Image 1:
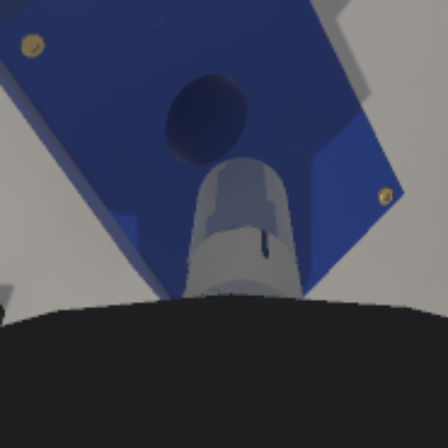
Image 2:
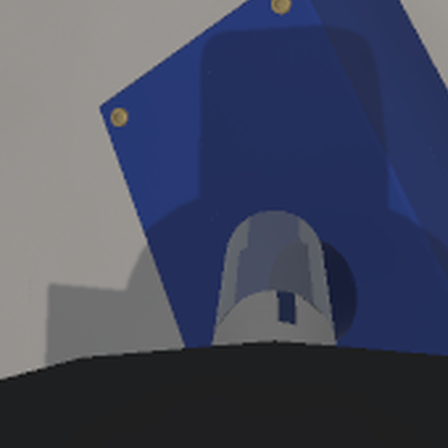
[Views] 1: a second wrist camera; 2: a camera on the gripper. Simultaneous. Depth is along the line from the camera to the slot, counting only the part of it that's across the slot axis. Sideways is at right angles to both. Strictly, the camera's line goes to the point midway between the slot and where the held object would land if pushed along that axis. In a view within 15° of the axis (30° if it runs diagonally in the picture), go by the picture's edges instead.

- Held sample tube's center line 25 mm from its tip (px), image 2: (274, 319)
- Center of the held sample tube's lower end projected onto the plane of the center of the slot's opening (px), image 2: (323, 244)
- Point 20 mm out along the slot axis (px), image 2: (251, 312)
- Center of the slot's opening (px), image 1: (207, 120)
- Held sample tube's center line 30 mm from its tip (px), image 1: (242, 268)
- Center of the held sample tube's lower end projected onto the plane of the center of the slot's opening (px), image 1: (196, 163)
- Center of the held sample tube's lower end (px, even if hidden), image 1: (242, 200)
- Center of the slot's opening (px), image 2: (311, 291)

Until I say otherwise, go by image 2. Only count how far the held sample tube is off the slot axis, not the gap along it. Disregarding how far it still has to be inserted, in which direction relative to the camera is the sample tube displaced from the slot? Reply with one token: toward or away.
toward

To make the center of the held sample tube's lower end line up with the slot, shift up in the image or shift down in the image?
Down

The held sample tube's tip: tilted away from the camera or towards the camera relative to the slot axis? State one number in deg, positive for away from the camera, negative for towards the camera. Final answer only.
28

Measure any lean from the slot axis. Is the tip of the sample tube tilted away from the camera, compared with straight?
Yes
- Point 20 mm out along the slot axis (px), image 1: (262, 159)
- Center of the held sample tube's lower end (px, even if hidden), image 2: (274, 256)

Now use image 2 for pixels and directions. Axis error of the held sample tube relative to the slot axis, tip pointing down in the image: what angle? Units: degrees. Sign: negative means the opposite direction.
-20

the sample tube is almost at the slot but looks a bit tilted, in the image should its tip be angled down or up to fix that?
its tip should be angled down.
